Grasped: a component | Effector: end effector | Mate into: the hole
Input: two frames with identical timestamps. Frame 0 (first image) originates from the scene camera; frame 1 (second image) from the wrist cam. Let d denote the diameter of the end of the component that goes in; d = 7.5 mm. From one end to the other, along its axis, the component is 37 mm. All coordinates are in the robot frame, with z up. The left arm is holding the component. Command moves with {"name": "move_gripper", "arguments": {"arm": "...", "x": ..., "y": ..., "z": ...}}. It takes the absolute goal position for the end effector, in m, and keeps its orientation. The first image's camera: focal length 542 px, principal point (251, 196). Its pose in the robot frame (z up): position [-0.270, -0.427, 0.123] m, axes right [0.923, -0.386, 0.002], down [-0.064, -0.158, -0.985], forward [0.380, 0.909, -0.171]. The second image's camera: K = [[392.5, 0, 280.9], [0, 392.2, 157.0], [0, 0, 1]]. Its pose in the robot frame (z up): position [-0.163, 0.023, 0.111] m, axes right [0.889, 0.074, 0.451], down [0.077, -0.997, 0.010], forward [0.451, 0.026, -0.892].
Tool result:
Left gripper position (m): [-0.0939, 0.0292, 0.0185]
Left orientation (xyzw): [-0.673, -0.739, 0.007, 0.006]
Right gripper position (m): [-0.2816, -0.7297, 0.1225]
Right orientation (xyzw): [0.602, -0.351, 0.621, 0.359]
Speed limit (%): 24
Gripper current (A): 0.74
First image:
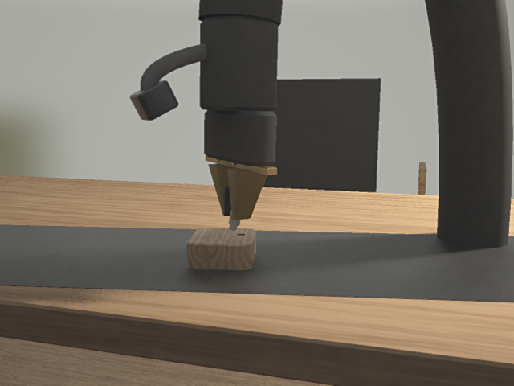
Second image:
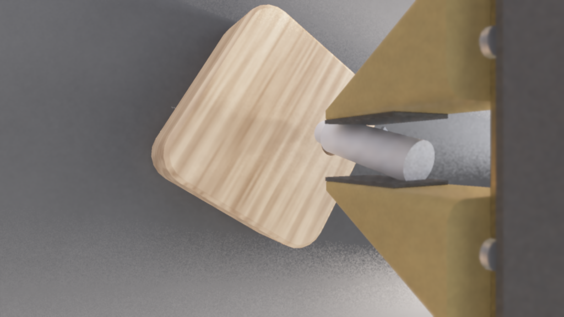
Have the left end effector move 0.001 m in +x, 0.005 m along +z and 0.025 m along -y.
{"name": "move_gripper", "arguments": {"arm": "left", "x": -0.0929, "y": 0.0042, "z": 0.0235}}

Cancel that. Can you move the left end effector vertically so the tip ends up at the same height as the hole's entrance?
{"name": "move_gripper", "arguments": {"arm": "left", "x": -0.0939, "y": 0.0292, "z": 0.0132}}
